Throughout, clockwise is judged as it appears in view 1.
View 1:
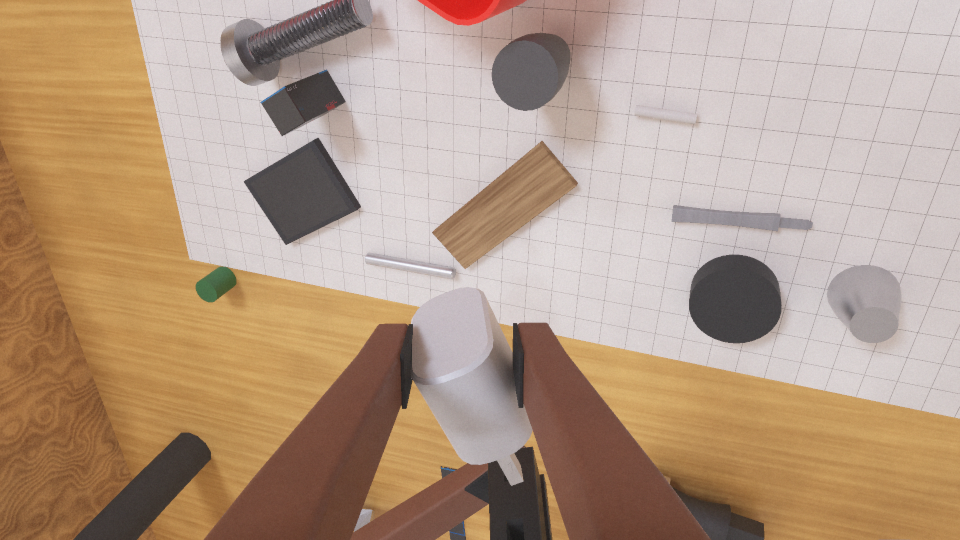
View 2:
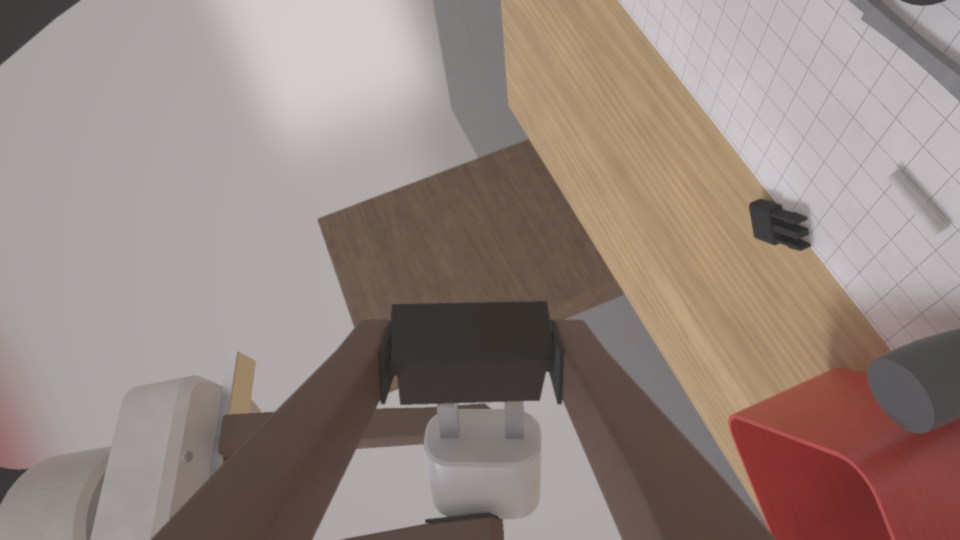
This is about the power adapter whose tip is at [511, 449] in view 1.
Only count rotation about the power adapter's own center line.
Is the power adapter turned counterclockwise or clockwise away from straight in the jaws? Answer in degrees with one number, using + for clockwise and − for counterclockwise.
-4
